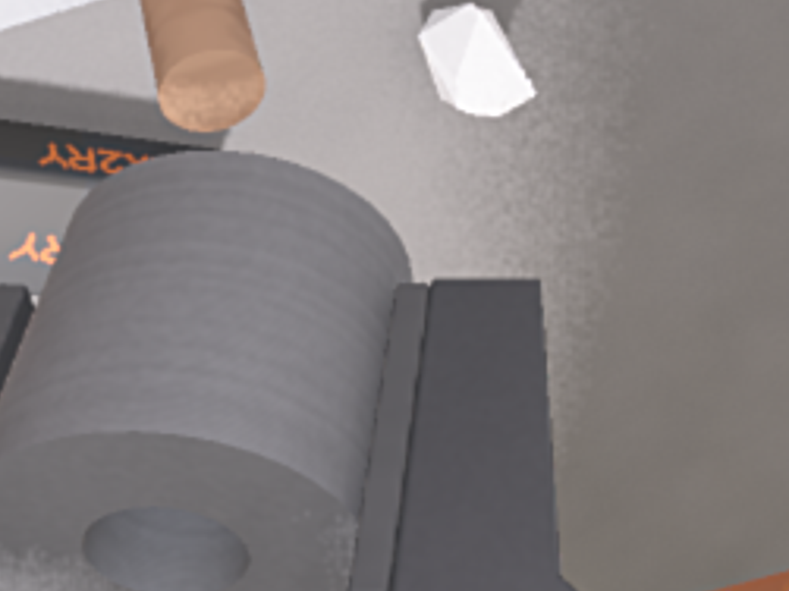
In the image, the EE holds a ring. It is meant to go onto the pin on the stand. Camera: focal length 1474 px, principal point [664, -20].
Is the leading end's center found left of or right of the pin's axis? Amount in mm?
Left, 1 mm
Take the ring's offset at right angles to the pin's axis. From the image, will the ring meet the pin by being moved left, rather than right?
No
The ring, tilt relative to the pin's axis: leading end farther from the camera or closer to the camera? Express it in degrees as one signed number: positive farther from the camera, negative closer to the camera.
-1
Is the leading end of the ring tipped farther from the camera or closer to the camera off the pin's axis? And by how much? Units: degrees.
Closer, 1°
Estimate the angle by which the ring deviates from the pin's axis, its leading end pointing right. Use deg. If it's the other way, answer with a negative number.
21
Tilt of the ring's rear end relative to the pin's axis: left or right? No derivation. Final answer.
Left
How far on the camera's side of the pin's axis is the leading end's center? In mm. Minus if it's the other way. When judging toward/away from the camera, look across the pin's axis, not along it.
0
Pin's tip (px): [213, 91]
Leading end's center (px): [242, 268]
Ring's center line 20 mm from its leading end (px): [170, 538]
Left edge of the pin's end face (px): [159, 103]
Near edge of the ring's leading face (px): [211, 147]
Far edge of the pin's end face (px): [221, 129]
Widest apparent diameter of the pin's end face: 108 px
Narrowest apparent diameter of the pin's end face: 80 px
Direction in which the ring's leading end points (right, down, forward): [-0.02, -0.62, 0.79]
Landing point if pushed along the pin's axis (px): [201, 91]
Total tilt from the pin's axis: 21°
